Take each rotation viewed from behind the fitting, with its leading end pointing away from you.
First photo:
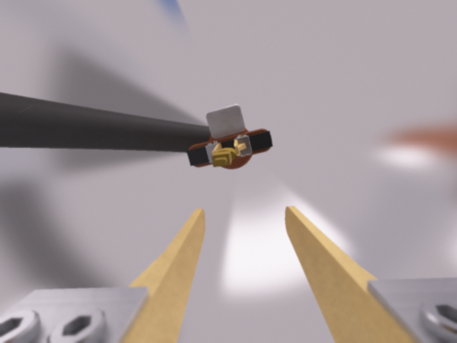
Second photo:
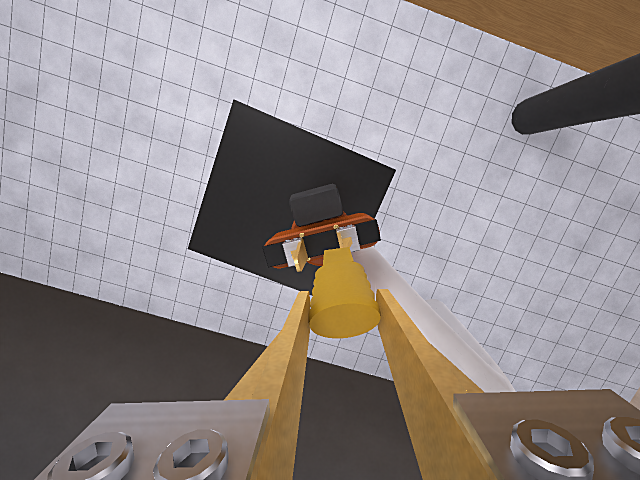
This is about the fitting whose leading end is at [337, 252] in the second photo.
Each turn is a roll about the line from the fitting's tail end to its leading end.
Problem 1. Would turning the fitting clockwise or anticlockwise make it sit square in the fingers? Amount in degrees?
6° clockwise
